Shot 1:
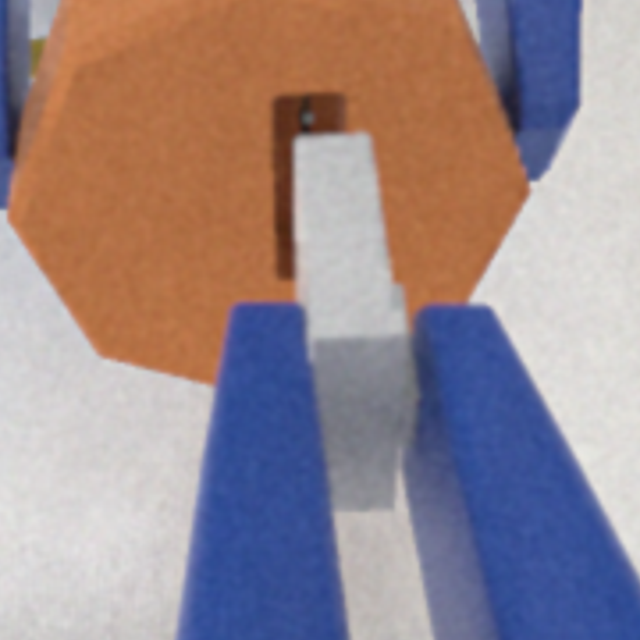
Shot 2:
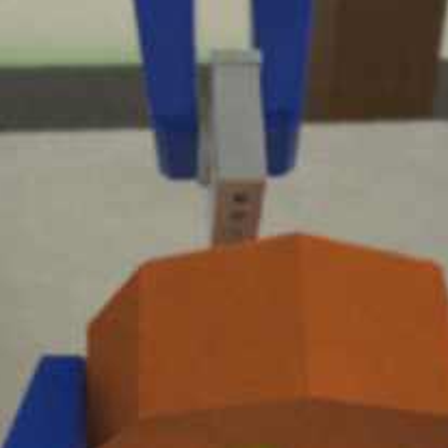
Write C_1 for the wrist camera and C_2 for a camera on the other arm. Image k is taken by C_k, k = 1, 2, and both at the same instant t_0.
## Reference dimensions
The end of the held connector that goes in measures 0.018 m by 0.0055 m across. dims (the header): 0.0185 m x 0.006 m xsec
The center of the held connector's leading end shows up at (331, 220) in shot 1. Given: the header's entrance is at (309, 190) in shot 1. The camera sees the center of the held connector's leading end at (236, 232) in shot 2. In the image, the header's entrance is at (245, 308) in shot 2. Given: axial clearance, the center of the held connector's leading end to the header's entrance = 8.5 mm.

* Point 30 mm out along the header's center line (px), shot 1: (344, 443)
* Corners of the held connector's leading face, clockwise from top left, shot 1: (294, 134), (370, 130), (365, 296), (296, 300)
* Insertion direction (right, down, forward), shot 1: [-0.01, -0.59, 0.81]
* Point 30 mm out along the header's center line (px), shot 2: (236, 95)
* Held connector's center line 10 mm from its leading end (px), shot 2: (232, 168)
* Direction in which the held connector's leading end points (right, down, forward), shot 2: [0.00, 0.84, -0.54]
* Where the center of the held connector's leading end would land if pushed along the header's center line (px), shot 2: (238, 298)
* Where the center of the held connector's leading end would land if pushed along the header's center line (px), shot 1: (322, 159)
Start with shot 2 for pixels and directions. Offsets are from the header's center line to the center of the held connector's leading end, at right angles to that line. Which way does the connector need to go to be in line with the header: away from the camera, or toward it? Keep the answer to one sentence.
It needs to go away from the camera.
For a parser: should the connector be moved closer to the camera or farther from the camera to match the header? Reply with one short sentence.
It should be moved farther from the camera.
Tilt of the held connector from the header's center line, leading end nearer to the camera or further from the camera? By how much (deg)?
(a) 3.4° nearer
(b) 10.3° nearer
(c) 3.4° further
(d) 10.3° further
b
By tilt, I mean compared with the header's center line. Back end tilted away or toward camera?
away
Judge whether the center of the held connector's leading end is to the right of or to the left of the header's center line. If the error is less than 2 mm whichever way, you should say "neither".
neither
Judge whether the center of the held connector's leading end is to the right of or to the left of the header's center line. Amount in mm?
0.7 mm left
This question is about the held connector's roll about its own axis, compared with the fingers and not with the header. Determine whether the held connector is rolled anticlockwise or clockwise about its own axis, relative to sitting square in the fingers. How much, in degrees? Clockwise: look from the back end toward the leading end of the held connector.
4.7° anticlockwise
